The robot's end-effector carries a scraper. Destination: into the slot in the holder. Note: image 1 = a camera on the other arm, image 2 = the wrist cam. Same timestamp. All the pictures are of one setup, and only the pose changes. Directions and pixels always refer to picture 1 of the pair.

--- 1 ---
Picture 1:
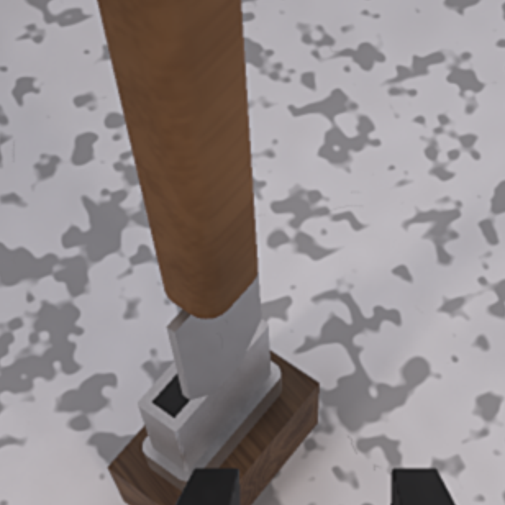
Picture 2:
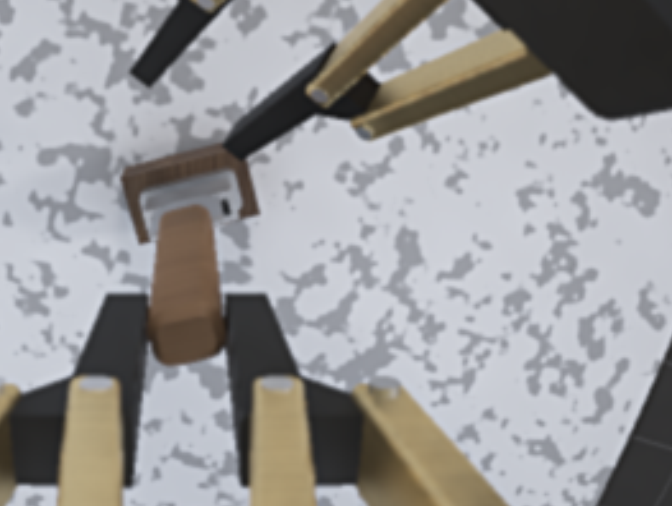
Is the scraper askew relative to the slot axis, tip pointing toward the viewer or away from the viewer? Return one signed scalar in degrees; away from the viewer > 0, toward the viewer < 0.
0.0

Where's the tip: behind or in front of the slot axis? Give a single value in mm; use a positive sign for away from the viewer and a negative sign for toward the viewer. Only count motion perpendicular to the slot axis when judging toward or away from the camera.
-3.6

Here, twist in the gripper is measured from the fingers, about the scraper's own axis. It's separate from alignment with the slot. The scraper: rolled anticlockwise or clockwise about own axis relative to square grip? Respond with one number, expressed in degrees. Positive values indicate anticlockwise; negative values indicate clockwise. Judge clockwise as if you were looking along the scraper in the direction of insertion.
+14.4

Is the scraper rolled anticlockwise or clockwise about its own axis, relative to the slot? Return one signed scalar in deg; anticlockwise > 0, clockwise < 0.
-0.1
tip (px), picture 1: (225, 377)
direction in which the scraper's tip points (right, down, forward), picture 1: [-0.02, 0.36, 0.93]

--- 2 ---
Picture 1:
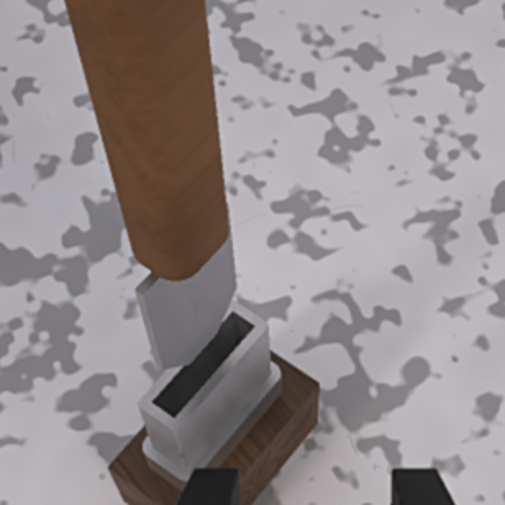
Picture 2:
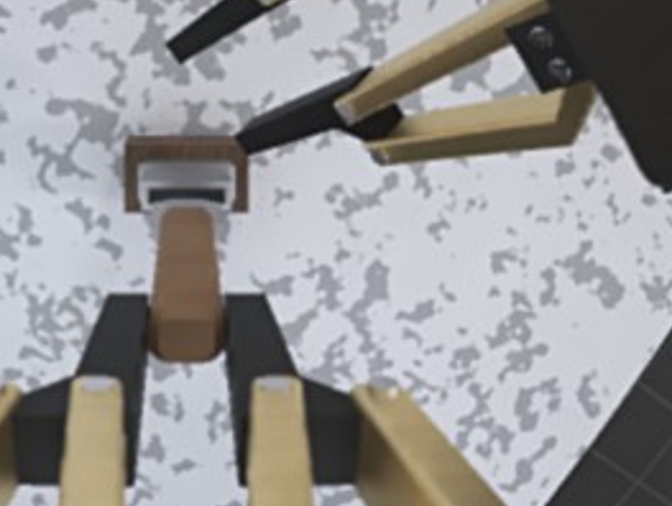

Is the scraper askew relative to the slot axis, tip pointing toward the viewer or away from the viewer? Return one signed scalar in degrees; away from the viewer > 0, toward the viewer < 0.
0.0

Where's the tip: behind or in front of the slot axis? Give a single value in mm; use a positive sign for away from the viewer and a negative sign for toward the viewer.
0.0

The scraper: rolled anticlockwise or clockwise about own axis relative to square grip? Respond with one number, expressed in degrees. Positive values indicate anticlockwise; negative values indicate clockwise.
0.0

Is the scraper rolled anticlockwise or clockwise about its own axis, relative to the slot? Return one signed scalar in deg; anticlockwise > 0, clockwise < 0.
0.0
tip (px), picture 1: (201, 347)
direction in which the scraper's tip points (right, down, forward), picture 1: [-0.02, 0.36, 0.93]

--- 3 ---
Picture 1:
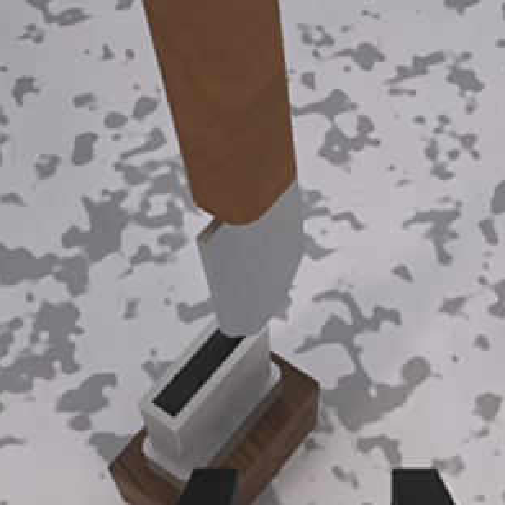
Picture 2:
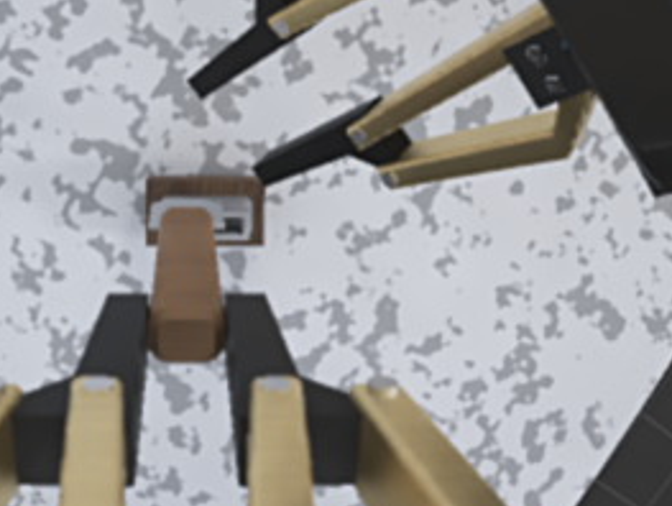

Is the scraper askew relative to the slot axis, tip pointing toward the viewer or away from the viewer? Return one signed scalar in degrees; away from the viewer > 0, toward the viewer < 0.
-3.3

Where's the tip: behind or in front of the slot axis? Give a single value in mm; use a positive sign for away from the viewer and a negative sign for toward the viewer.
-3.0

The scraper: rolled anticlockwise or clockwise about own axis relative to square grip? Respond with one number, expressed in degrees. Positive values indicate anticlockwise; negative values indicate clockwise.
0.0

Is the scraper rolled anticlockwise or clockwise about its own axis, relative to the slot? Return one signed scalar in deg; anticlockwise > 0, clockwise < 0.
0.0
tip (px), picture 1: (268, 317)
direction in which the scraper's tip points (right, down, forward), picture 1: [0.06, 0.41, 0.91]

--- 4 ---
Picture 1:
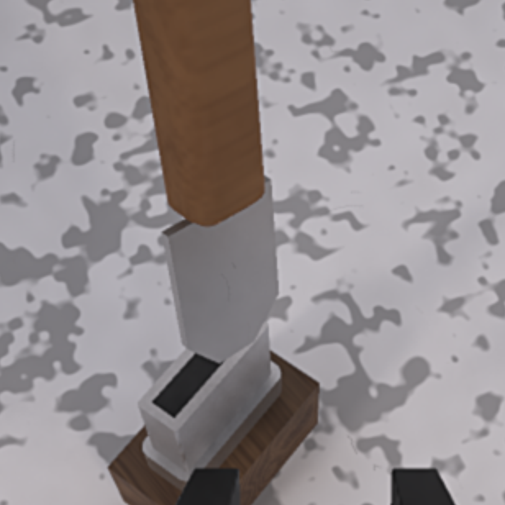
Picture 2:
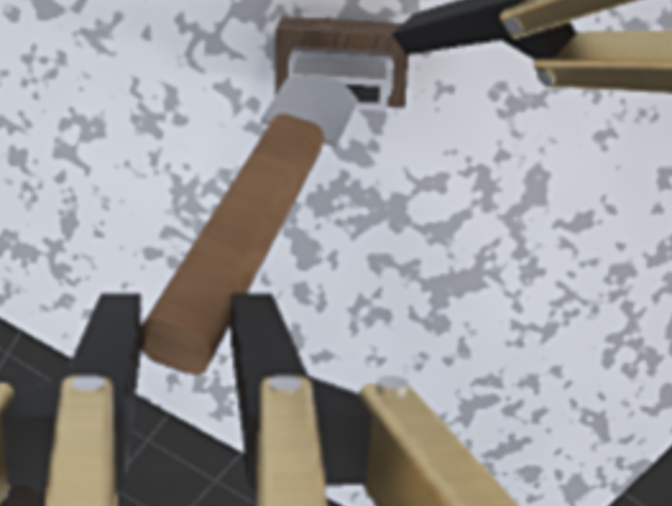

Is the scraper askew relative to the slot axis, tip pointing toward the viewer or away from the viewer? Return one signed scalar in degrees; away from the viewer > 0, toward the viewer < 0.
-16.5

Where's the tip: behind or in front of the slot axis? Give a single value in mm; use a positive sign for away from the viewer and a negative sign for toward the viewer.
-2.4

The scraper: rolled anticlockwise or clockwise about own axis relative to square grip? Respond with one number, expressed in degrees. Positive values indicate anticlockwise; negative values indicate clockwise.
-6.7

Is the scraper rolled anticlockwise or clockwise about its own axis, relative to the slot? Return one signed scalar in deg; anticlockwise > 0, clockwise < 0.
-11.3
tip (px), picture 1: (235, 351)
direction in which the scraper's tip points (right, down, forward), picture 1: [0.02, 0.61, 0.79]
